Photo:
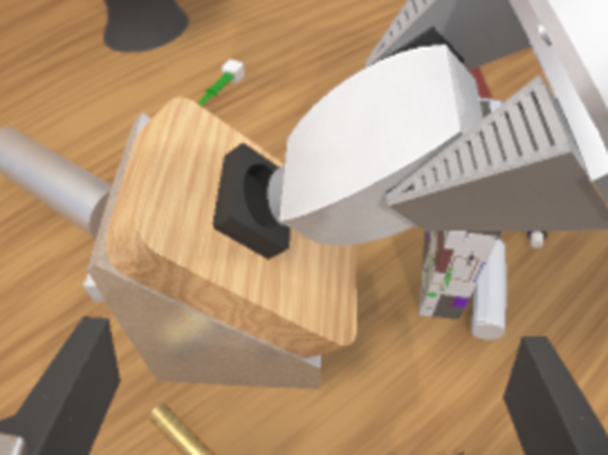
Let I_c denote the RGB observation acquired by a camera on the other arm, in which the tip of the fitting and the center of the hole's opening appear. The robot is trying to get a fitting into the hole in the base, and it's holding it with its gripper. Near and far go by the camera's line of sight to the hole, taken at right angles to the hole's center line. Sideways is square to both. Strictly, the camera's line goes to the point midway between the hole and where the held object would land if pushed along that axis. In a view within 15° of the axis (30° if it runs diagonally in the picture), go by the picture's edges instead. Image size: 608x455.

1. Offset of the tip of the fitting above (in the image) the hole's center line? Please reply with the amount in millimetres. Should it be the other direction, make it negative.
-4.7
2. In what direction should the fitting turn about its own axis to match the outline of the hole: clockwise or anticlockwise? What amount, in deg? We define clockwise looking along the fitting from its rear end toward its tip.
2° clockwise
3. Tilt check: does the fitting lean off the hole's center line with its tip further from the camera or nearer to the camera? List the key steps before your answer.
If it were straight, the fitting would be seen about 55° from end-on
It's seen about 52° from end-on
Its rear end leans 55 - 52 = 3° nearer to the camera, so its tip points further from the camera
So: further
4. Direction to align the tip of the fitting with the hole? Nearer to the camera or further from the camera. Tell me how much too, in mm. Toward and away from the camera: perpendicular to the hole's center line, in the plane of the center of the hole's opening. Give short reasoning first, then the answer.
Tip at [285, 198], hole at [264, 194]
Gap along the axis ≈ 3.7 mm
Pushed straight in, it lands at [277, 202]
Its miss has a component of 6.6 px further from the camera
Scale that way ≈ 1.75 px/mm
Offset = 6.6 / 1.75 = 3.8 mm
So: 3.8 mm nearer
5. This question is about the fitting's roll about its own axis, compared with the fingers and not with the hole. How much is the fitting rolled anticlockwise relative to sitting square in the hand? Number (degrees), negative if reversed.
-4
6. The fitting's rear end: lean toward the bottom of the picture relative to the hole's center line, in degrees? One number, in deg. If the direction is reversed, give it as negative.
2
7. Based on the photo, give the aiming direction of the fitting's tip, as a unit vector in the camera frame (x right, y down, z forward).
[-0.71, 0.32, 0.63]
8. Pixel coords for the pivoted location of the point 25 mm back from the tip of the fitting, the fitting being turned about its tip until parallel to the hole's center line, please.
[341, 164]
